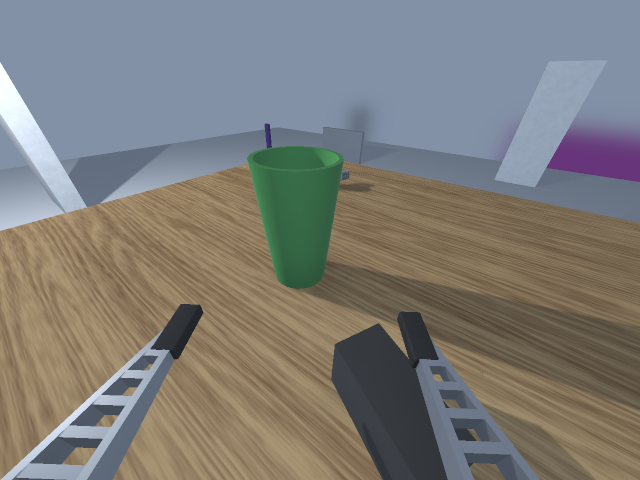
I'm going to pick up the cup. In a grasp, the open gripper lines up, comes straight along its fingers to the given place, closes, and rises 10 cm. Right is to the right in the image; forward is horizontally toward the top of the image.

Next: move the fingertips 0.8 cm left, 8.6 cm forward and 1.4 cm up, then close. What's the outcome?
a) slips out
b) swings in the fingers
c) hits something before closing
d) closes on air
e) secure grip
e

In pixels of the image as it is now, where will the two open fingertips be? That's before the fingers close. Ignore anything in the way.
[234, 209] and [361, 214]

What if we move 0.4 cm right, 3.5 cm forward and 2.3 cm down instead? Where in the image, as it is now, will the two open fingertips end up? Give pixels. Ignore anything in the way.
[238, 290] and [383, 295]

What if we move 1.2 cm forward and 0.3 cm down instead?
[212, 294] and [390, 300]

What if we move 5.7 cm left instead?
[92, 306] and [287, 313]

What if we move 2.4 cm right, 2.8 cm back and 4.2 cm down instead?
[246, 404] and [440, 412]

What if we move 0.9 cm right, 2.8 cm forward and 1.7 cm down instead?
[240, 291] and [393, 296]

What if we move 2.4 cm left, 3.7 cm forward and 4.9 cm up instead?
[164, 192] and [353, 198]

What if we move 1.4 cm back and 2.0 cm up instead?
[175, 304] and [417, 312]

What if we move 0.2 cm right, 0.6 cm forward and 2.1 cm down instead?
[218, 323] and [390, 329]
